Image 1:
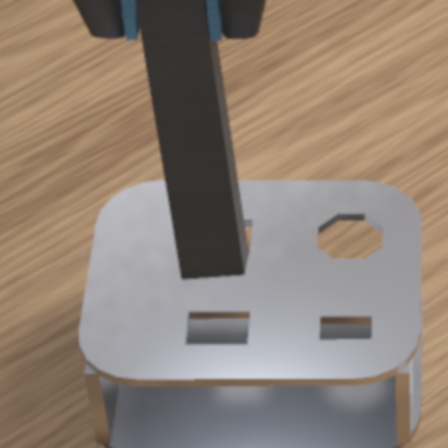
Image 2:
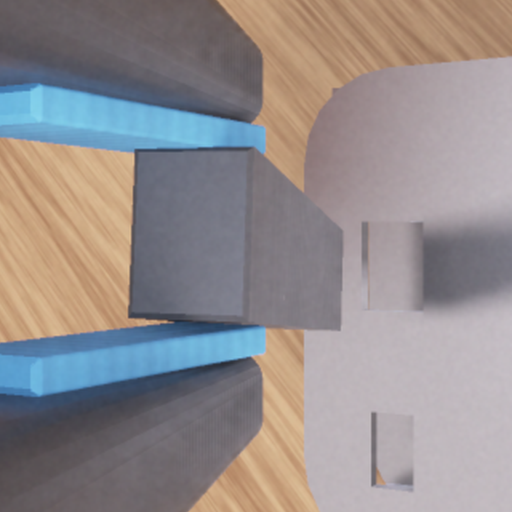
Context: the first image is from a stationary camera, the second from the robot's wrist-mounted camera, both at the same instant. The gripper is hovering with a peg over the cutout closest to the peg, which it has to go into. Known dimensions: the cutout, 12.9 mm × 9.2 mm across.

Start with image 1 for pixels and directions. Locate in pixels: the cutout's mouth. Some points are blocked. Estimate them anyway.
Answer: x=217, y=328
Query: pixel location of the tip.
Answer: x=215, y=267
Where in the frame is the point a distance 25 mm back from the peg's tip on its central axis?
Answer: x=198, y=156
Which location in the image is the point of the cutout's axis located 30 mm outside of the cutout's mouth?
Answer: x=206, y=227
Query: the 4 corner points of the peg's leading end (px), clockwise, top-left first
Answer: x=188, y=260, x=246, y=255, x=243, y=275, x=183, y=279
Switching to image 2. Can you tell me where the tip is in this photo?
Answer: x=307, y=280
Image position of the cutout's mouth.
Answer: x=392, y=266
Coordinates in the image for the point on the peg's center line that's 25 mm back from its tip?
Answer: x=274, y=267
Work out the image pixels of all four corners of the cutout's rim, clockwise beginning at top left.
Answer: x=361, y=221, x=423, y=221, x=423, y=312, x=361, y=310
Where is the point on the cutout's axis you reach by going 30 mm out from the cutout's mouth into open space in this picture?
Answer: x=300, y=271
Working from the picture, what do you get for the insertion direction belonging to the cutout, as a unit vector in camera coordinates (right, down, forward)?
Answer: [0.52, 0.00, 0.85]
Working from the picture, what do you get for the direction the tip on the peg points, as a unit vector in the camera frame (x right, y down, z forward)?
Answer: [0.24, 0.09, 0.97]
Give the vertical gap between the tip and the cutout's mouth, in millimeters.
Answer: 22
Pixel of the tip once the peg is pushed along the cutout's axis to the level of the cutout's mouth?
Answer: x=371, y=275
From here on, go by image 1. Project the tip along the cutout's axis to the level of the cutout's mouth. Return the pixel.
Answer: x=223, y=339
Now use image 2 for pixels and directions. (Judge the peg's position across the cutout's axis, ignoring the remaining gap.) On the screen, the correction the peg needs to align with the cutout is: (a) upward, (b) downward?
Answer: (a) upward
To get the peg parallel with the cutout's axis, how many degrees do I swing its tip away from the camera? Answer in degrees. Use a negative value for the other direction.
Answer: -18
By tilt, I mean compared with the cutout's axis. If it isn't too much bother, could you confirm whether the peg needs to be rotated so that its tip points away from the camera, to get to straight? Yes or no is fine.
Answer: No
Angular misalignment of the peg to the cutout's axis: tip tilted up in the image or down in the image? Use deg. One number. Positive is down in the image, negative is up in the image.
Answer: 4
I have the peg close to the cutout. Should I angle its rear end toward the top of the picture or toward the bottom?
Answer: Bottom
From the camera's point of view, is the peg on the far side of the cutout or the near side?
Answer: The far side
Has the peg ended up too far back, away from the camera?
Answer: Yes
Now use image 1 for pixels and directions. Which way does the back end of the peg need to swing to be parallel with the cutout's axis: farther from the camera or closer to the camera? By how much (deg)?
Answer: 18° closer
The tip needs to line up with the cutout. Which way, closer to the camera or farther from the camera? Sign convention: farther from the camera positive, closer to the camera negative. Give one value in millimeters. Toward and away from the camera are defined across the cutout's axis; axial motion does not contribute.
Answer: 3
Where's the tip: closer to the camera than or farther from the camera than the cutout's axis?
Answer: closer
